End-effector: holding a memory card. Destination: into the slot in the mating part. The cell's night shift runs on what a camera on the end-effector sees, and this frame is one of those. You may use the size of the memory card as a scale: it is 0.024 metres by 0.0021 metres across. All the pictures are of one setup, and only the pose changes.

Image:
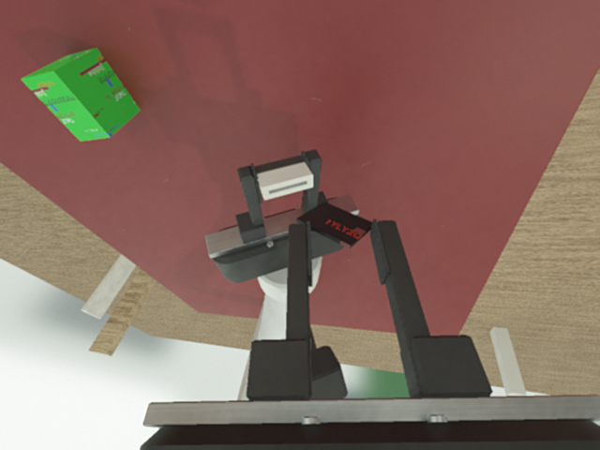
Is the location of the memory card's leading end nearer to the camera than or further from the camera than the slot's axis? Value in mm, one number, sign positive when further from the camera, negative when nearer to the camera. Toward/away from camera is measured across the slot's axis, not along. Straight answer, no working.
-1.7
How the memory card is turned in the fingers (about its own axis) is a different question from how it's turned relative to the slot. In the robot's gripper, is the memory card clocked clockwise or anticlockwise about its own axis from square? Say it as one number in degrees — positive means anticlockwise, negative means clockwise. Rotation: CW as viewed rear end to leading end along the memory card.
-7.1
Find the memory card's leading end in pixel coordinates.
[310, 211]
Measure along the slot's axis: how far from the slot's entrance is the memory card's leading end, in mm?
27.1 mm

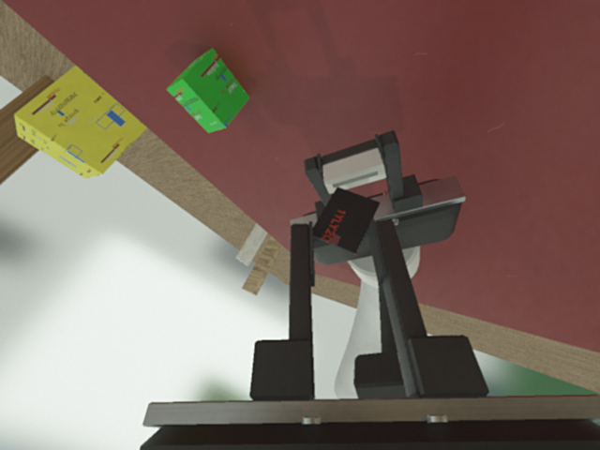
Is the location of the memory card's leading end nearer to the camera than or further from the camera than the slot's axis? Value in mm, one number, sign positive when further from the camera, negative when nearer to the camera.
3.0
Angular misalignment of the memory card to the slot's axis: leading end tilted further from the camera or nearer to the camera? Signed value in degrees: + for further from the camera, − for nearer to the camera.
-1.4
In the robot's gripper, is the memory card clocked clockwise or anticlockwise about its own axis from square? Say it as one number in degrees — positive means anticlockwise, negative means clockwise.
2.7
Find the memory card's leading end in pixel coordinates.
[358, 195]
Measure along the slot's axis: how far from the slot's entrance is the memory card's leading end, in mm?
8.9 mm

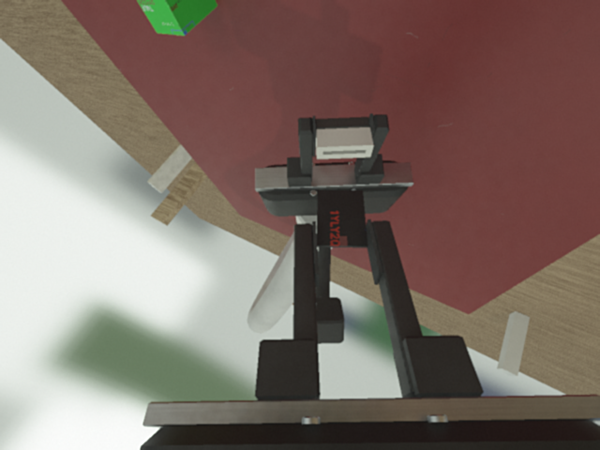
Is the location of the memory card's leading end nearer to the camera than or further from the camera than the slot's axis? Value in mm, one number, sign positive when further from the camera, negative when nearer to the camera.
-1.4
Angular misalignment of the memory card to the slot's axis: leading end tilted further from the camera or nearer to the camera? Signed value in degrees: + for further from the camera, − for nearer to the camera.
1.8
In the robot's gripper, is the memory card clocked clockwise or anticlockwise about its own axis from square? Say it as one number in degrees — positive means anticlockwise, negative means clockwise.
0.0
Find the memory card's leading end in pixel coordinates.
[339, 191]
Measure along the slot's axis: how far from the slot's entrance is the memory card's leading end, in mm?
27.1 mm
